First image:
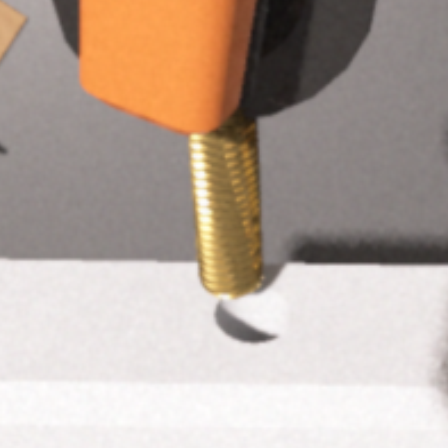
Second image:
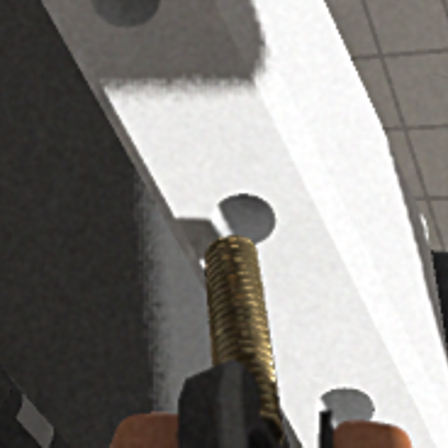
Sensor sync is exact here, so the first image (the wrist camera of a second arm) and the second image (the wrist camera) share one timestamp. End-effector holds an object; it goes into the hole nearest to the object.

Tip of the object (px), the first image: (231, 275)
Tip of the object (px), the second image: (230, 255)
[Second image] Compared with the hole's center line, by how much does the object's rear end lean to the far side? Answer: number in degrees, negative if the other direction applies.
0
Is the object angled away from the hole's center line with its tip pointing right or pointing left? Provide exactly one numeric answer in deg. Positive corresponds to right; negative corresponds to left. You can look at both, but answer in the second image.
-7
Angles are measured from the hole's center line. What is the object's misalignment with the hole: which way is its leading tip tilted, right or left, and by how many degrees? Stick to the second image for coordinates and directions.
Left, 7 degrees
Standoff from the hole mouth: 2.3 mm
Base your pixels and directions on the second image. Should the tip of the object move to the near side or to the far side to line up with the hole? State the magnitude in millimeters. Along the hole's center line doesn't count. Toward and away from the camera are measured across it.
Near side, 2.8 mm
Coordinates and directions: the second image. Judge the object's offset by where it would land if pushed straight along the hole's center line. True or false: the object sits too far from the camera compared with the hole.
True
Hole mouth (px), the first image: (253, 314)
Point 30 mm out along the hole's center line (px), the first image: (263, 7)
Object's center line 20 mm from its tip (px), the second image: (249, 414)
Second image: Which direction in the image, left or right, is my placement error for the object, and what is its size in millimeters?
Left, 1.1 mm
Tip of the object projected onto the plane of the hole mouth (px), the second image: (231, 240)
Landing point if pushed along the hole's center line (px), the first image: (230, 295)
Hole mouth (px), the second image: (243, 220)
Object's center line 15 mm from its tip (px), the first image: (224, 143)
